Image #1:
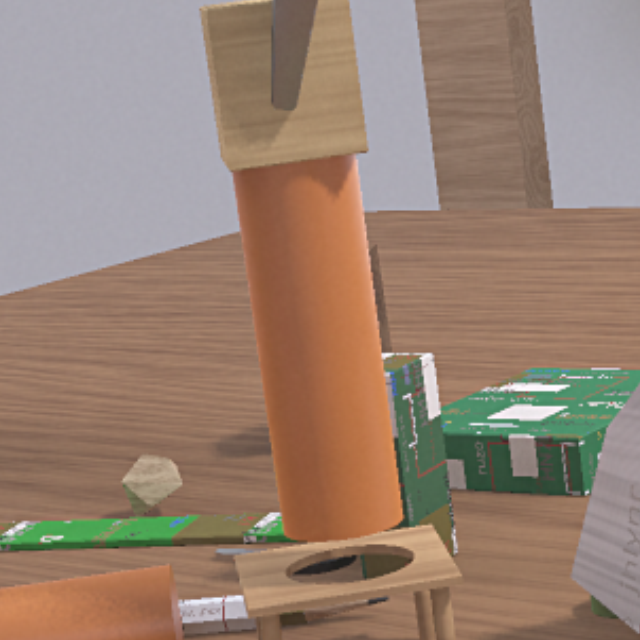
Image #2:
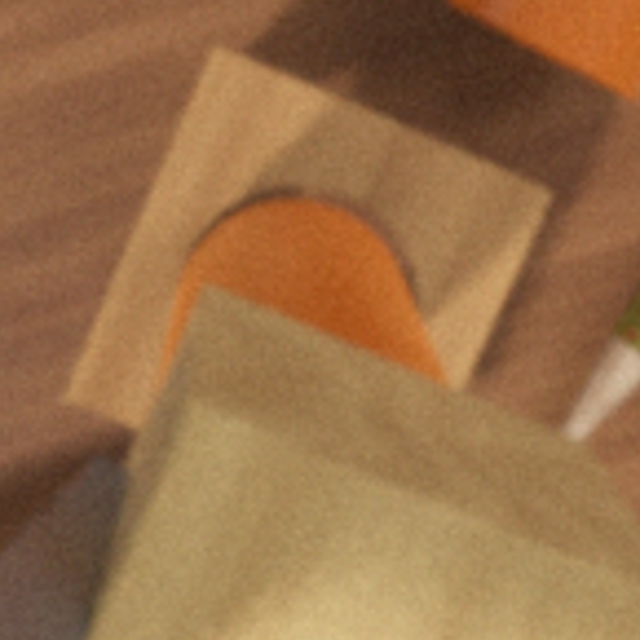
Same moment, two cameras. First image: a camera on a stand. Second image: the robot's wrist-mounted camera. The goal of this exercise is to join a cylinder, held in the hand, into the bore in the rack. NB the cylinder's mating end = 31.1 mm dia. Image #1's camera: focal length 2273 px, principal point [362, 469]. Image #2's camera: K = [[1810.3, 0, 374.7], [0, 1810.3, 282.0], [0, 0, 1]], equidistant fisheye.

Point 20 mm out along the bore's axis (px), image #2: [300, 335]
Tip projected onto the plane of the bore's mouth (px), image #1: [349, 565]
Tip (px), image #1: [343, 524]
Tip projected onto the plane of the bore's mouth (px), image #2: [290, 299]
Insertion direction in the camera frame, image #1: [0.13, 0.96, 0.24]
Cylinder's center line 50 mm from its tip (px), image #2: [301, 409]
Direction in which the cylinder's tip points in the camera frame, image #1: [0.13, 0.96, 0.23]
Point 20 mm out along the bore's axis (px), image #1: [339, 489]
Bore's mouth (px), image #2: [298, 305]
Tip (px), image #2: [291, 315]

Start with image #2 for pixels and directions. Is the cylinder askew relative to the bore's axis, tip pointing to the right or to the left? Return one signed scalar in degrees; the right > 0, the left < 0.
0
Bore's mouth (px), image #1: [350, 563]

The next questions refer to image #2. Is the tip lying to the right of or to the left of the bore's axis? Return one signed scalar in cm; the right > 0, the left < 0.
-0.10
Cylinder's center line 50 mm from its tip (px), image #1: [317, 334]

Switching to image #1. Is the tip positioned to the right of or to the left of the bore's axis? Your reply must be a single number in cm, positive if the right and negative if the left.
-0.03

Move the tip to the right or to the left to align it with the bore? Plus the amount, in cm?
Right, 0.03 cm
